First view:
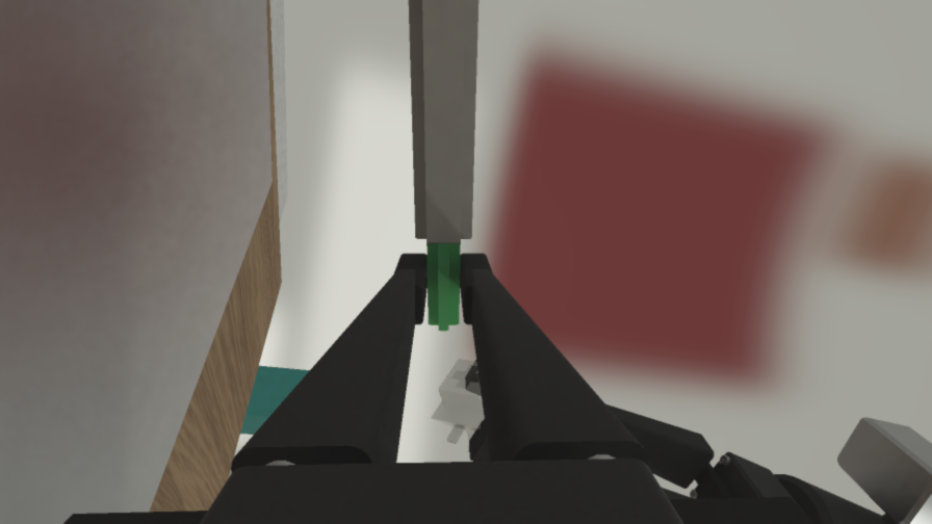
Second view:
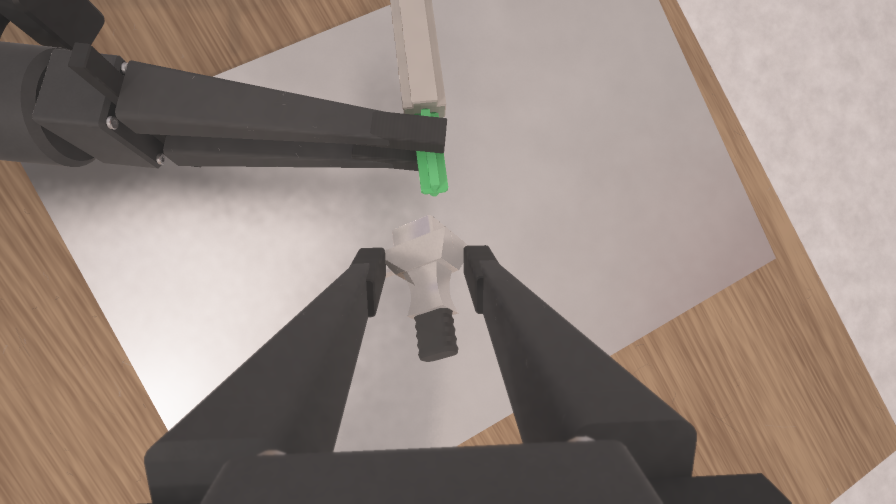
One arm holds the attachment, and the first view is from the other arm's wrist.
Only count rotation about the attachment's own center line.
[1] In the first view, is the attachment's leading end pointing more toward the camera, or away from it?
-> Toward
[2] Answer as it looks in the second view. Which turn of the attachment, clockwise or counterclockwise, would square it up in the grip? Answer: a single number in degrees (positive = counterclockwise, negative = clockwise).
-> -30
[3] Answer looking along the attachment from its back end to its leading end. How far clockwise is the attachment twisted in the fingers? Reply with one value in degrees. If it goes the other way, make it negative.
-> -30
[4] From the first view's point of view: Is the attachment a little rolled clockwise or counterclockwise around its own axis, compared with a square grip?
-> Clockwise
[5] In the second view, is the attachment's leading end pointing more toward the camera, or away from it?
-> Away
